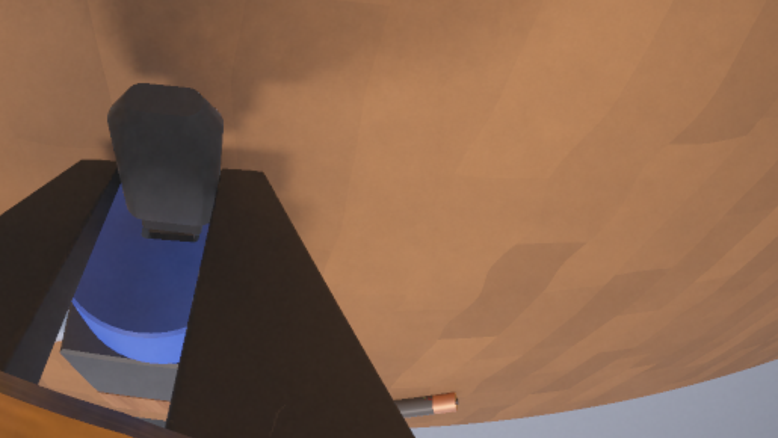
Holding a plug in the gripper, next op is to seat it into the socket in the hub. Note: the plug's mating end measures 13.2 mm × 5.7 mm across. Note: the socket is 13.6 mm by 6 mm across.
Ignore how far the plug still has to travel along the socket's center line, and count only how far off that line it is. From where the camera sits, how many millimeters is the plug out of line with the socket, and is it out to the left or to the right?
1 mm, to the right
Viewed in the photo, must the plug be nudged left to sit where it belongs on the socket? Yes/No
Yes
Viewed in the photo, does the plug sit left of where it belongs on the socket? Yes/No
No
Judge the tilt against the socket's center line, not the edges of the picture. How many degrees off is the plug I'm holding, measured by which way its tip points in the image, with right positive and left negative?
-3°
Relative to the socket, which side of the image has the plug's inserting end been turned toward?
Left
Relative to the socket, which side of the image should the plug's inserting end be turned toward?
Right
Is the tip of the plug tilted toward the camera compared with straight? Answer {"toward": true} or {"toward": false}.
{"toward": false}
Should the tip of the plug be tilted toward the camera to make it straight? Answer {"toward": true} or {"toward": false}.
{"toward": true}
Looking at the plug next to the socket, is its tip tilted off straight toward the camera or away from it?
Its tip is tilted off away from the camera.
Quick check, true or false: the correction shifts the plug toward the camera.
False
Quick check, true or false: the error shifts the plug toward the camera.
True
